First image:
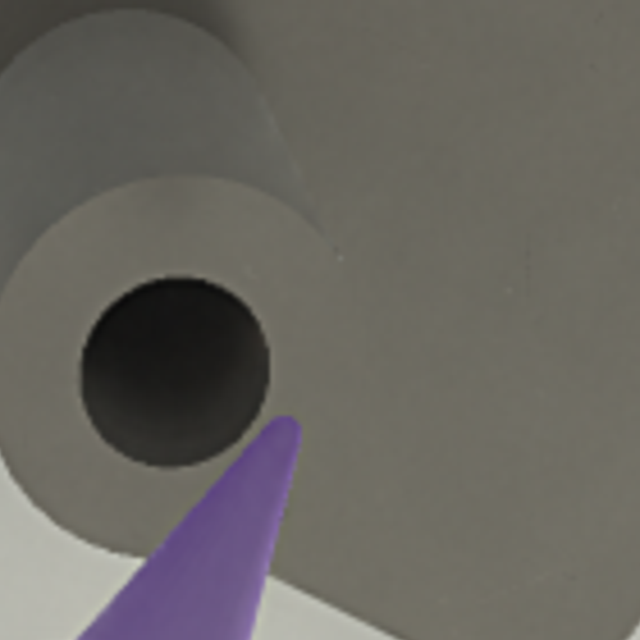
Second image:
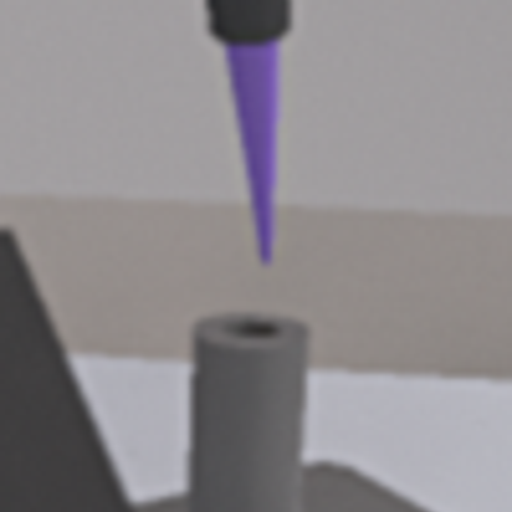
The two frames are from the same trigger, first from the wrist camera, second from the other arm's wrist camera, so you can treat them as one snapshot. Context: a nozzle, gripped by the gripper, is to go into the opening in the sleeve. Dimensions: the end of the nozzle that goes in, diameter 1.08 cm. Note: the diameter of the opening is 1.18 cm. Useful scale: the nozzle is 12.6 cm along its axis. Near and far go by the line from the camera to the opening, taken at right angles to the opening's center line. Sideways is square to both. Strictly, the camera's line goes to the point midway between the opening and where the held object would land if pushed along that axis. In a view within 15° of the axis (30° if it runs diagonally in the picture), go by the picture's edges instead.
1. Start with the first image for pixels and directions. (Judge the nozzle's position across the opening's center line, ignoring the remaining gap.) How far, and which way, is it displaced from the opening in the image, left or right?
5.1 mm right
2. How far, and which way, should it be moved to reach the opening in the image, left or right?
5.1 mm left
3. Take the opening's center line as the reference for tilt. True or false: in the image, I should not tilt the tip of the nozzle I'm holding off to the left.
False
